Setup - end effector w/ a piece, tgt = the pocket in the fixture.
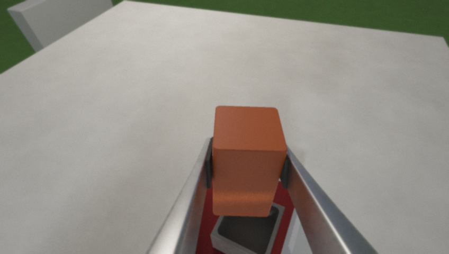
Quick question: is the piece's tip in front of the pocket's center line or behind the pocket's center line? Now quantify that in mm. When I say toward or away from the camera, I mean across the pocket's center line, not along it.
Behind, 5.9 mm
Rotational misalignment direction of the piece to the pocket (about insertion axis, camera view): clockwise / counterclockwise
counterclockwise
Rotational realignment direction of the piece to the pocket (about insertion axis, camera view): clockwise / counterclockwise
clockwise
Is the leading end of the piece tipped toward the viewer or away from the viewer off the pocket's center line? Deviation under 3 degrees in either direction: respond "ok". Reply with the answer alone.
Toward
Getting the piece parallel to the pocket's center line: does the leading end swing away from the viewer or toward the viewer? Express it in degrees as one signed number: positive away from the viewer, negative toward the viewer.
+7
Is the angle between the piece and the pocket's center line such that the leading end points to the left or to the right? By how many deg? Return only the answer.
Left, 3 degrees
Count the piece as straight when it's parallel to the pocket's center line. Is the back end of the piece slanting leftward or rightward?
It slants rightward.
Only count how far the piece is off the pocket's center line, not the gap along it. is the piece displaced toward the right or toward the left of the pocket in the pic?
toward the left
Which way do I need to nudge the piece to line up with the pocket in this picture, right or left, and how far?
Right, 7.7 mm
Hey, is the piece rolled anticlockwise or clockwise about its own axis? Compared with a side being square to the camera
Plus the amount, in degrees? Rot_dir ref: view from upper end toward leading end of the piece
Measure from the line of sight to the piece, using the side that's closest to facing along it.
Anticlockwise, 8 degrees
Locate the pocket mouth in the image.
x=248, y=220
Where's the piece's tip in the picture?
x=240, y=192
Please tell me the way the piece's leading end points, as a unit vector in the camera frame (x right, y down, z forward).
[-0.03, 0.76, 0.66]
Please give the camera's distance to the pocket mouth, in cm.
19.5 cm
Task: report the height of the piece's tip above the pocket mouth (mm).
32.5 mm
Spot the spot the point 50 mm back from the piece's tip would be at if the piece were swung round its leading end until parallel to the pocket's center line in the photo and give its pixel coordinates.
x=241, y=146
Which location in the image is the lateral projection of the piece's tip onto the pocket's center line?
x=251, y=201
